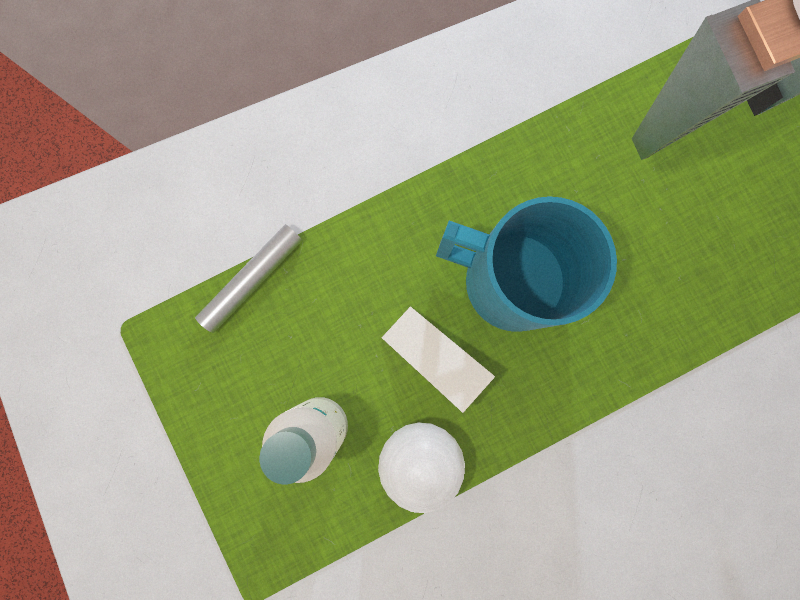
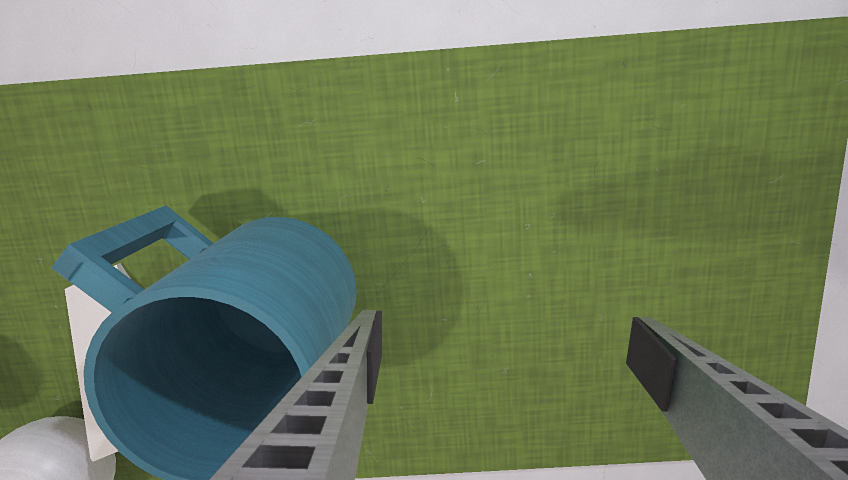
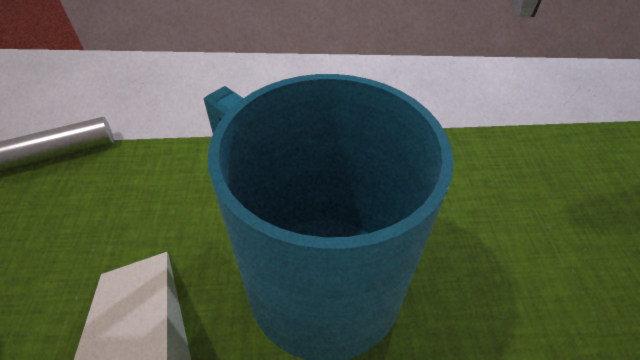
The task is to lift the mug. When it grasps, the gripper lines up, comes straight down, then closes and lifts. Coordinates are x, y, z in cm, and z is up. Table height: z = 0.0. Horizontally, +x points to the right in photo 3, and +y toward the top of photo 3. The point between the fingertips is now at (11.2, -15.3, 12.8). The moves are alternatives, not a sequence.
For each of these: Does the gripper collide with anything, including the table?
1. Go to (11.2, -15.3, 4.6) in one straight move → No
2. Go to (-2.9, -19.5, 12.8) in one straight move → No
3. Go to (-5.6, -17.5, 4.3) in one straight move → Yes
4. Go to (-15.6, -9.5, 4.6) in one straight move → No
